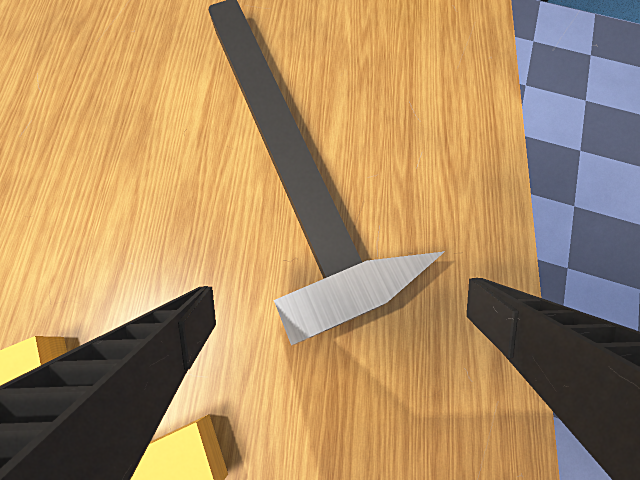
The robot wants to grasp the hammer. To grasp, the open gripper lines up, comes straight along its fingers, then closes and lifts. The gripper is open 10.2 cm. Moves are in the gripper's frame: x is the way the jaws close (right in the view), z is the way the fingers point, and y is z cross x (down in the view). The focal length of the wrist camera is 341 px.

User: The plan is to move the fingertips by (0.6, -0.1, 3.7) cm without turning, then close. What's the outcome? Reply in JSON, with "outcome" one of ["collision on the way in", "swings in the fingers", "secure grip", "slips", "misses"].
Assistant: {"outcome": "slips"}
